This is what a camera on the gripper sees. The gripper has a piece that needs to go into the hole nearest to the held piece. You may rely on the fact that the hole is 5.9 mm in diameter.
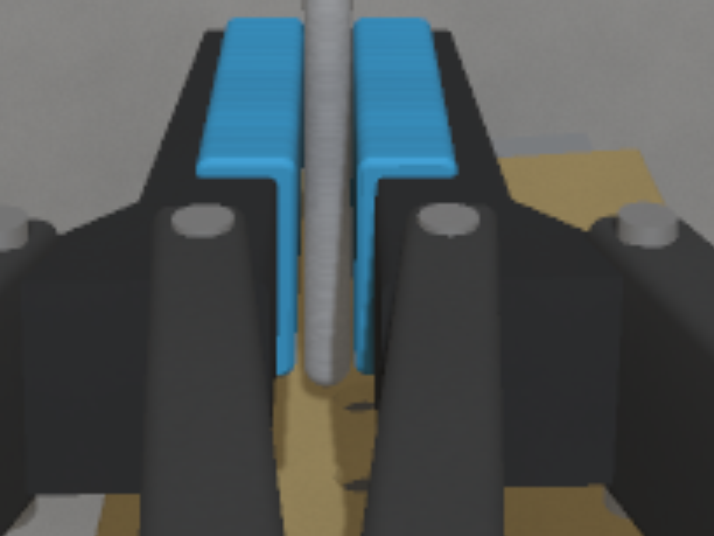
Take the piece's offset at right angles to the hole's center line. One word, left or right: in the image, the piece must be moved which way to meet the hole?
right

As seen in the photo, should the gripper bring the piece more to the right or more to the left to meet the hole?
It should bring it more to the right.

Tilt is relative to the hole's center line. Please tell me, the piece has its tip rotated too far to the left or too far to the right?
Too far to the left.

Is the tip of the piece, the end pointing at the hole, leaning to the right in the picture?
No

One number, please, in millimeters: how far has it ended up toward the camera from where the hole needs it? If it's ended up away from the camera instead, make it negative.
+1.6 mm
